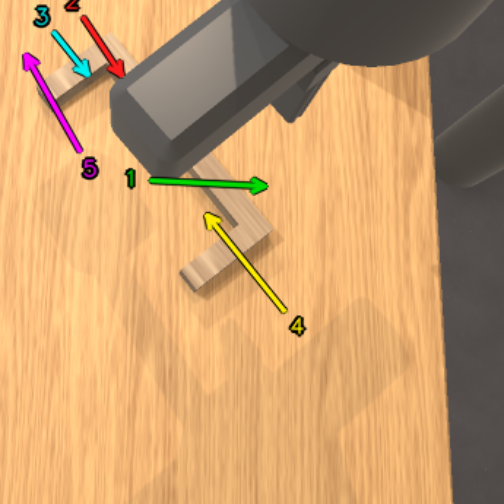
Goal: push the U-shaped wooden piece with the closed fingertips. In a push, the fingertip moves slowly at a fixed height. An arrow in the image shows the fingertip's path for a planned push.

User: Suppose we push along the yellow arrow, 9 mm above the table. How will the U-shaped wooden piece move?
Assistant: It slides along with almost no turn.
